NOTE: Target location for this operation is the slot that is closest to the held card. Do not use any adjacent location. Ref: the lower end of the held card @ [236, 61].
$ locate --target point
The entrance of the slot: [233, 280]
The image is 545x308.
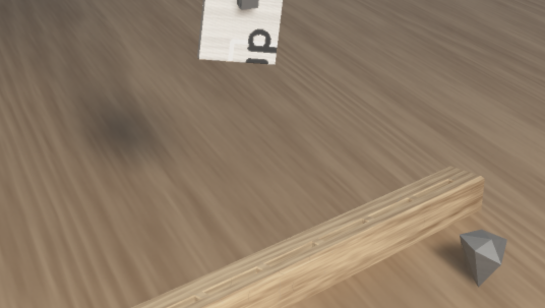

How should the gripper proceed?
Swing the held card's back end 5 deg left and 9 deg to the near side, pivoting on its bottom. Twist it 28 deg counterclockwise, as seen from its back end. Move the held card 1 mm right. Then slide it straight in.
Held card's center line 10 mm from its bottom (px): [240, 28]
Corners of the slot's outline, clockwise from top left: [203, 291], [256, 267], [262, 269], [209, 294]
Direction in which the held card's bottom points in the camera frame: [-0.12, 0.97, 0.20]
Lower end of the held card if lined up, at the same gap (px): [239, 61]
